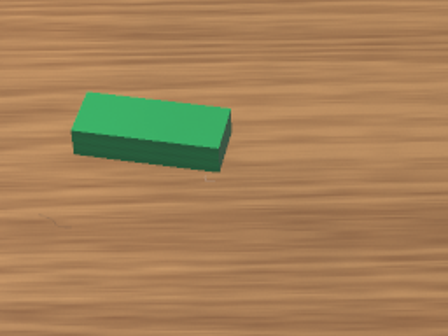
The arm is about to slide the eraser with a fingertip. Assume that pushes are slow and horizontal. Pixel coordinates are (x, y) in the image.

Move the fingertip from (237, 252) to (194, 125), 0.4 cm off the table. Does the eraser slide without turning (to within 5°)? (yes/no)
no
